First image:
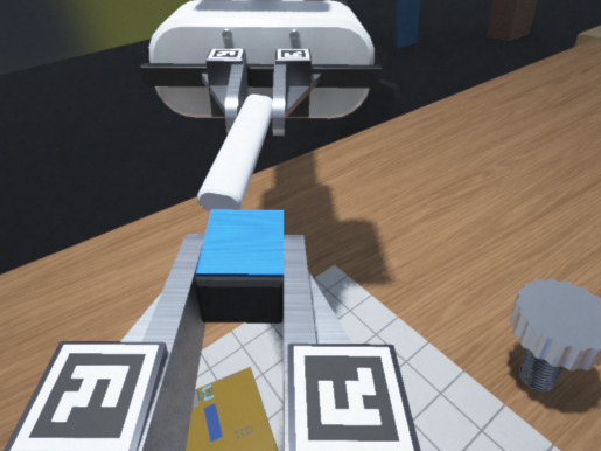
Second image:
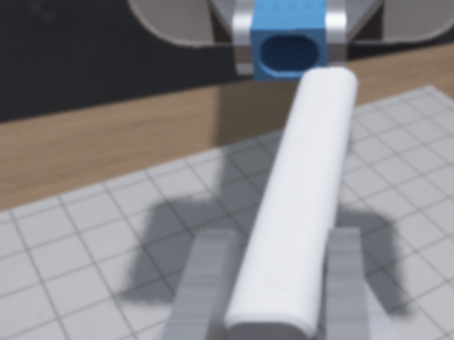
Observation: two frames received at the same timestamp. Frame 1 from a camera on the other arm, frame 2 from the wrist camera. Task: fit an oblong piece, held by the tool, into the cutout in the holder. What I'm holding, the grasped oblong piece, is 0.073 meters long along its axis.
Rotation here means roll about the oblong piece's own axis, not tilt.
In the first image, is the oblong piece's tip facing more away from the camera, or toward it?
Toward

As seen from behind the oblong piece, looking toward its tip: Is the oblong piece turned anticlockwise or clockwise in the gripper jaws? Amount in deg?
7° anticlockwise
